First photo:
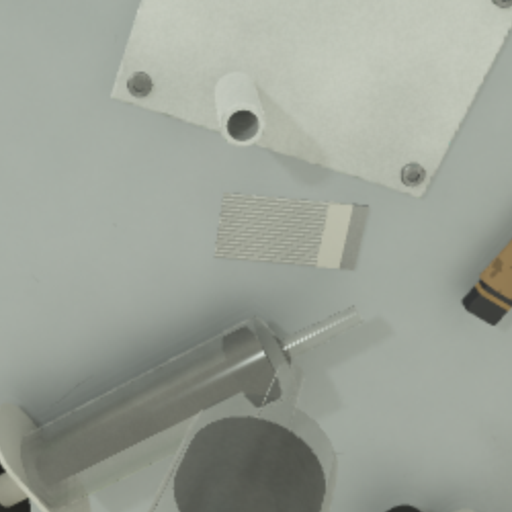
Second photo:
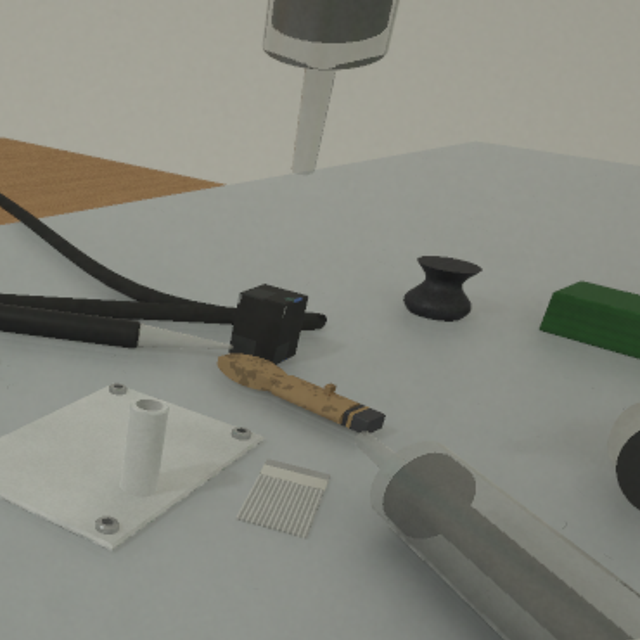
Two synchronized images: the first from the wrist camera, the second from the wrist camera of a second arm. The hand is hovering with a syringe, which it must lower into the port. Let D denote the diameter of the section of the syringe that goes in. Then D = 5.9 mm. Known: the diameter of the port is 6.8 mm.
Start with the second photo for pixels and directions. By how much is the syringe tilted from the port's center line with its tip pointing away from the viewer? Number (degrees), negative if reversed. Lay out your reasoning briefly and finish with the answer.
If it were straight, the syringe would be seen about 82° from end-on
It's seen about 64° from end-on
Its back end leans 82 - 64 = 18° toward the viewer, so its tip points away from the viewer
Answer: 18

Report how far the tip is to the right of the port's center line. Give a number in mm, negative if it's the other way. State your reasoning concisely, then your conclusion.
Tip at (303, 169), port at (149, 404)
Gap along the axis ≈ 56.4 mm
Pushed straight in, it lands at (251, 417)
Its miss has a component of 102.7 px to the right
Scale that way ≈ 4.12 px/mm
Offset = 102.7 / 4.12 = 24.9 mm
Answer: 24.9

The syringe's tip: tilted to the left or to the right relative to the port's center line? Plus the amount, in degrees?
3° right
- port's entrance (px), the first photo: (242, 125)
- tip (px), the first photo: (290, 374)
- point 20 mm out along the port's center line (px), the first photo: (250, 160)
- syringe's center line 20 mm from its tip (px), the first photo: (265, 444)
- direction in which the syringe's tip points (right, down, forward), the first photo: [0.33, -0.45, 0.83]
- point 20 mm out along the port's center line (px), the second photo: (160, 326)
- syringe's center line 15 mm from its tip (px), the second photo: (316, 94)
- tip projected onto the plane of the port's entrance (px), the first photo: (259, 230)
